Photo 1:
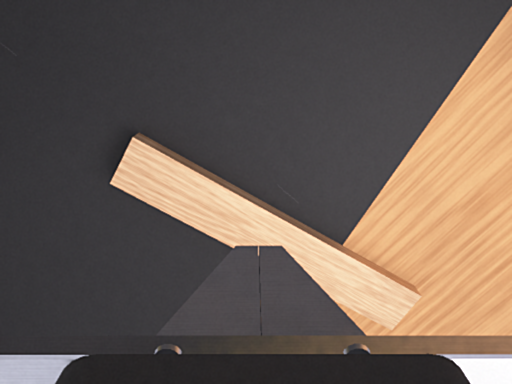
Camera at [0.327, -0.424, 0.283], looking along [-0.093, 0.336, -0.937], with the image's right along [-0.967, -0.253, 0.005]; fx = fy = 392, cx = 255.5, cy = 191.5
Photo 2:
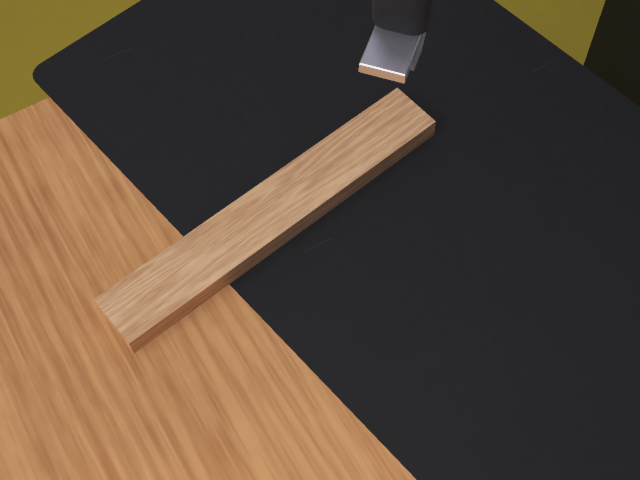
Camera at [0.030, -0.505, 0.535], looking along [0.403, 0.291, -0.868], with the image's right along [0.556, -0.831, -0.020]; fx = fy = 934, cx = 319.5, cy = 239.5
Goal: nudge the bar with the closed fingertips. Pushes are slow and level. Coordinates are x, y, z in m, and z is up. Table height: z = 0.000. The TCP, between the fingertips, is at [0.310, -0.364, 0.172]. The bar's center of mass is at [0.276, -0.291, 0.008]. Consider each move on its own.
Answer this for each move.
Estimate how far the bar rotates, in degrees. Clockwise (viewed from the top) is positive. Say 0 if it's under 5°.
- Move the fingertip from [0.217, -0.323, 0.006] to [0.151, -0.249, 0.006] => 10
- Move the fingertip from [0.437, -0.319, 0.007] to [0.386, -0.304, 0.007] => 0
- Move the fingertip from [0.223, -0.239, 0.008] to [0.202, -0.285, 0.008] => -16
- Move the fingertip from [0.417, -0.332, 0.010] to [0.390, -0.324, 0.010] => 0
